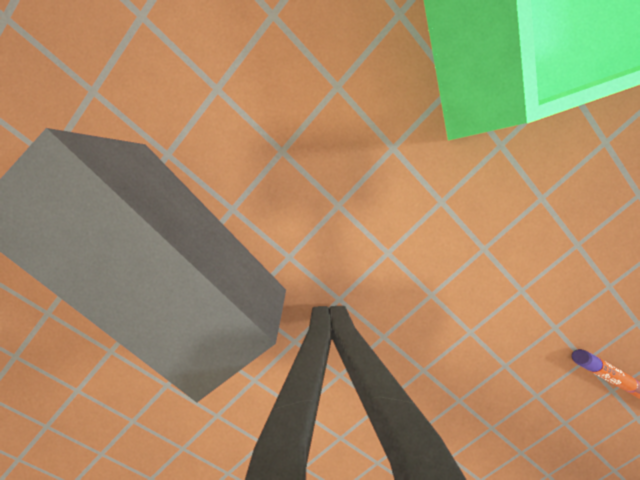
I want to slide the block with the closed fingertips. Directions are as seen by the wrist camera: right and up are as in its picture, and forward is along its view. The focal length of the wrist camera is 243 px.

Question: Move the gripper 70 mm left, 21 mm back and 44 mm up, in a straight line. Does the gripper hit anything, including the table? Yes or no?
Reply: Yes

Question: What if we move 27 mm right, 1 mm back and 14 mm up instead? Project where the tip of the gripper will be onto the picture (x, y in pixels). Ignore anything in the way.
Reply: (375, 290)
